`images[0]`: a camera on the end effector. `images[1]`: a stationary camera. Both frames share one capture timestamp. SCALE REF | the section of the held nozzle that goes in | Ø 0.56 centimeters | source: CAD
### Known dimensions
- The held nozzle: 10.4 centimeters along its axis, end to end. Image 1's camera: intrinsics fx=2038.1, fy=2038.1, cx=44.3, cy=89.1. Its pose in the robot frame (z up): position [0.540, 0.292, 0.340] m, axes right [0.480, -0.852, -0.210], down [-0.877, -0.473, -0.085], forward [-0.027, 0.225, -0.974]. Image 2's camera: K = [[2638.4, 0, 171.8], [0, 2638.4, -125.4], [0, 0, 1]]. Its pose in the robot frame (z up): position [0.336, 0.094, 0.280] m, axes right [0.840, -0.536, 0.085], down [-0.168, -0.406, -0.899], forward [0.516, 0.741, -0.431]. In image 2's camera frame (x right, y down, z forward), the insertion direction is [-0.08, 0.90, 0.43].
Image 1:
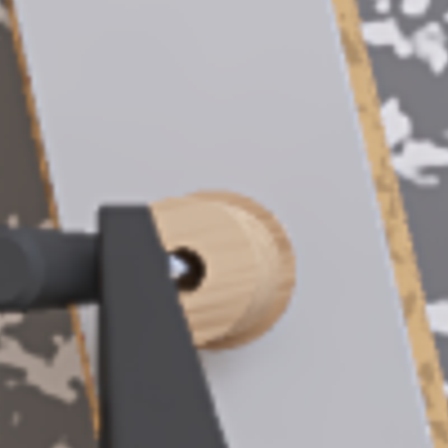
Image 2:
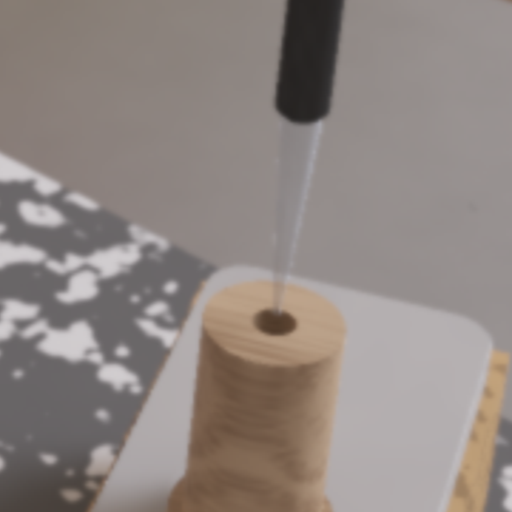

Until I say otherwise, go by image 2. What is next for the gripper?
It's lined up and straight, so guide it straight in.
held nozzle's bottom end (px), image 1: (181, 268)
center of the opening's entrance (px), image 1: (182, 270)
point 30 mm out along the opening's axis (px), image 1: (145, 270)
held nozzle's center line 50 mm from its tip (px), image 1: (114, 268)
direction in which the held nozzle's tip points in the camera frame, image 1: [0.21, 0.08, 0.97]
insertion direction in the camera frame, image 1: [0.21, 0.08, 0.97]
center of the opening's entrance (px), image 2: (274, 322)
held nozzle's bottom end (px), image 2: (276, 312)
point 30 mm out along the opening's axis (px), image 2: (297, 131)
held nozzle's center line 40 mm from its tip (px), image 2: (308, 54)
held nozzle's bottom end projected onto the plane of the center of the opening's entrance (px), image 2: (275, 321)
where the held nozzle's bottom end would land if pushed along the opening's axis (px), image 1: (182, 268)
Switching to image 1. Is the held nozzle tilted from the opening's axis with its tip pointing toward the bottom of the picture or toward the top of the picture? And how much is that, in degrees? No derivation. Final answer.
0 degrees
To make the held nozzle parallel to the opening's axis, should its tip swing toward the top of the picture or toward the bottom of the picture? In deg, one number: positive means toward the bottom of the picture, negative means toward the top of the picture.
0
